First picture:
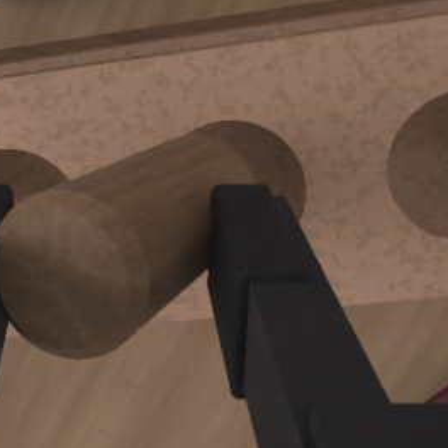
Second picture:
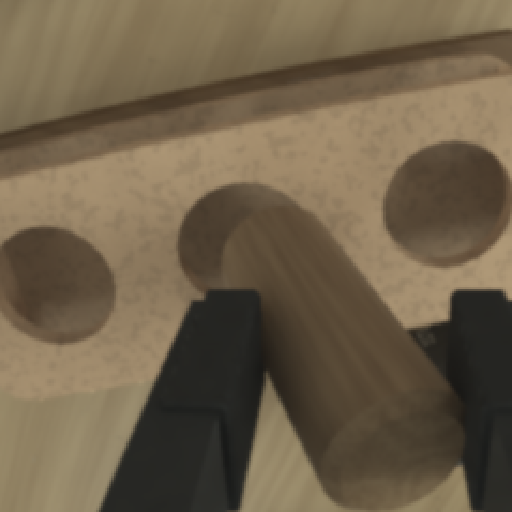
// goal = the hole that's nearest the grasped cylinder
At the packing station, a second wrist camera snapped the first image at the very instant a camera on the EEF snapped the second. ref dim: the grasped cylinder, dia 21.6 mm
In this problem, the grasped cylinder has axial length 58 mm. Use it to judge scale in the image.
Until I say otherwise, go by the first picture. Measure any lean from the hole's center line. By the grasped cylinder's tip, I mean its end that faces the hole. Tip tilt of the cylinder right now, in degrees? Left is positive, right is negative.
-14°

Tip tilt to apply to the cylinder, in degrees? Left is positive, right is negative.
+14°

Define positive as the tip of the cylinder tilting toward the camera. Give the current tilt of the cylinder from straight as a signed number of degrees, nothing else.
-4

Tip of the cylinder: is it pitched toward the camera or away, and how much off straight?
Away, 4°

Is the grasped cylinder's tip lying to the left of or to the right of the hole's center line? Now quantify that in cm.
left, 0.5 cm

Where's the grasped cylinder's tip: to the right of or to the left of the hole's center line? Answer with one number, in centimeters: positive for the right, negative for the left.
-0.5
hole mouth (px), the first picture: [230, 193]
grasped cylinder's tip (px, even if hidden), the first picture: [199, 194]
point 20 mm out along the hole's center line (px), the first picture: [227, 228]
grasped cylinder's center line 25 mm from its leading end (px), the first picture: [151, 223]
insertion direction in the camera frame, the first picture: [0.14, -0.32, 0.94]
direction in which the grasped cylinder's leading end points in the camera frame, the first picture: [0.37, -0.22, 0.90]
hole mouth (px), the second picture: [245, 247]
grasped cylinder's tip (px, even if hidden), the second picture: [274, 253]
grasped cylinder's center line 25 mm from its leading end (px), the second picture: [317, 325]
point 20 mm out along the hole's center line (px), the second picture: [246, 296]
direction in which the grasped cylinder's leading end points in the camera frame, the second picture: [-0.37, -0.44, 0.82]
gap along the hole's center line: 0.2 cm
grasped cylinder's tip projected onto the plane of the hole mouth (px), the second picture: [273, 247]
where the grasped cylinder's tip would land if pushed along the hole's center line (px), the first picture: [200, 190]
